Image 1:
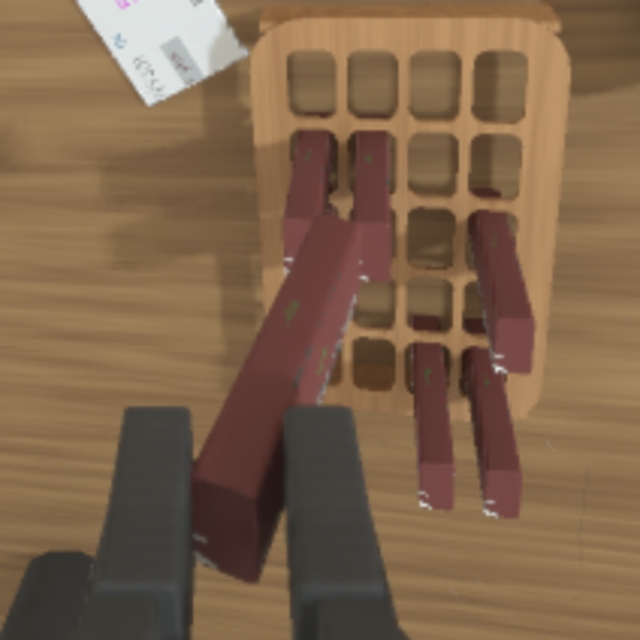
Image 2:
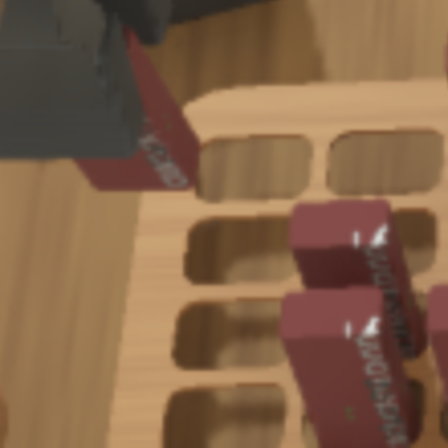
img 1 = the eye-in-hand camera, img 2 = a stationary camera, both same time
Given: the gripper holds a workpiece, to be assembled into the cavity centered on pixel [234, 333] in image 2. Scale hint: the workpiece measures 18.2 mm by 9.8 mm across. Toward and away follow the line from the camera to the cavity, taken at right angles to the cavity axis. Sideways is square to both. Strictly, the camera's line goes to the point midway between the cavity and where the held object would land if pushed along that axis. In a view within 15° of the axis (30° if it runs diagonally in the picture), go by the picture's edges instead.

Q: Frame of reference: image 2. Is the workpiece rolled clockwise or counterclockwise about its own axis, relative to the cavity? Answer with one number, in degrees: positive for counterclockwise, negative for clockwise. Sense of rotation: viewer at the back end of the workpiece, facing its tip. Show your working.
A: Across its tip, its midline runs from (94, 163) to (199, 164)
Matched to the cavity, that would run from (94, 165) to (199, 162)
So it's rolled about 2° clockwise
Answer: -2
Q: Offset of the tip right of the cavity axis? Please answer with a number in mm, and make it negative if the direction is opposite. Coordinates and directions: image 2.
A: -3.5
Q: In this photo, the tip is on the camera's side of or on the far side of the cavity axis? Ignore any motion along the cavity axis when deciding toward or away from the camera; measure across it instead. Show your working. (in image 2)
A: Image 2: tip at (146, 163), cavity at (234, 333)
Image 1: tip at (337, 254), cavity at (372, 86)
Let g be the gap along the axis, d the offset away from image 2's camera, and s the offset to the right in image 2
s ≈ -3.5 mm
In image 2 it looks 33.5 mm out along the axis: 0.46 g + 0.89 d = 33.5
In image 1 it looks 34.1 mm out along the axis: 0.42 g - 0.39 d + 0.82 s = 34.1
Solving: g = 83.1 mm, d = -5.3 mm
Answer: camera's side
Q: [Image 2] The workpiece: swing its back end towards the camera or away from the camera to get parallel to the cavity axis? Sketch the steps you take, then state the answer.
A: If it were straight, the workpiece would be seen about 31° from end-on
It's seen about 20° from end-on
Its back end leans 31 - 20 = 11° towards the camera, so its tip points away from the camera
Answer: away
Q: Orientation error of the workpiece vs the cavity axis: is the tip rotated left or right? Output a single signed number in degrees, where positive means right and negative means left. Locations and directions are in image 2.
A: 4
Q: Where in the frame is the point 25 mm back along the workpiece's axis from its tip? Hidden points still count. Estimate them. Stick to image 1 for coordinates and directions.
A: (301, 341)
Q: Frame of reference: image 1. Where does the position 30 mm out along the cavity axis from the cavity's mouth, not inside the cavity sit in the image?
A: (371, 134)
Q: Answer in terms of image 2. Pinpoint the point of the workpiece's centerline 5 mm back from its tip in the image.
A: (141, 155)
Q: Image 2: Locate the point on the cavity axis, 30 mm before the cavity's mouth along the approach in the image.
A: (208, 264)
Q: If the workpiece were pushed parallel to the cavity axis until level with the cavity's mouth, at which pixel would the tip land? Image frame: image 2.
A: (225, 364)
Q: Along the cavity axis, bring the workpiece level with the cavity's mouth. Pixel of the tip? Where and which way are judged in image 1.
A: (350, 83)
